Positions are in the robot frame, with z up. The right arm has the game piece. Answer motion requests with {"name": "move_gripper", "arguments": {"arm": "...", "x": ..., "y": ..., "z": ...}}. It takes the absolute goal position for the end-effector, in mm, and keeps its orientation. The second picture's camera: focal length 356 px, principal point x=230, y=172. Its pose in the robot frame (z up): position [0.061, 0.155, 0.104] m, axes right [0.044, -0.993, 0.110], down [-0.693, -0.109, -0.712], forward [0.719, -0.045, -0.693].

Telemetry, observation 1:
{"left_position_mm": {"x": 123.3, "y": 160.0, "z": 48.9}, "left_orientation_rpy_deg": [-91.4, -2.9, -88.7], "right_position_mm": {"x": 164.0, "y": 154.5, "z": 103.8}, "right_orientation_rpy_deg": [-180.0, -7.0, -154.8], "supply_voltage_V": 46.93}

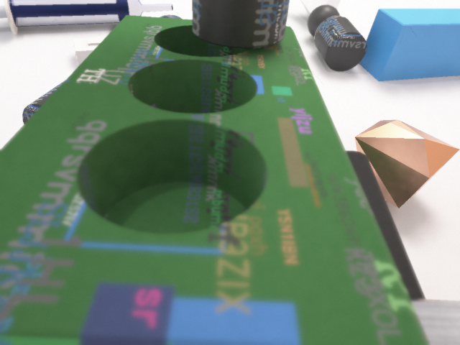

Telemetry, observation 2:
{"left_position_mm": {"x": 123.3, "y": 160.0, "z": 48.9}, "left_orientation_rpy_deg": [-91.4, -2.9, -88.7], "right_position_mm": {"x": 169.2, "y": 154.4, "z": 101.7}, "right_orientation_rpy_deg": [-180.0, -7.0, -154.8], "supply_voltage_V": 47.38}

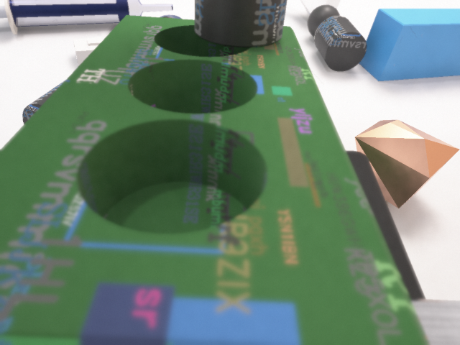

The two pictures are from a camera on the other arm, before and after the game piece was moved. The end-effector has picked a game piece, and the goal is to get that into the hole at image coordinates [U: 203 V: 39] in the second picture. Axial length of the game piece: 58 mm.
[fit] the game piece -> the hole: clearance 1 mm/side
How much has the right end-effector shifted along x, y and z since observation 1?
{"x": 5.2, "y": -0.1, "z": -2.1}
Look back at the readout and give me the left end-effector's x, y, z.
{"x": 123.3, "y": 160.0, "z": 48.9}
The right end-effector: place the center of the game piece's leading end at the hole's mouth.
{"name": "move_gripper", "arguments": {"arm": "right", "x": 163.1, "y": 163.9, "z": 101.3}}
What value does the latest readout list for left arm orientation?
[-91.4, -2.9, -88.7]
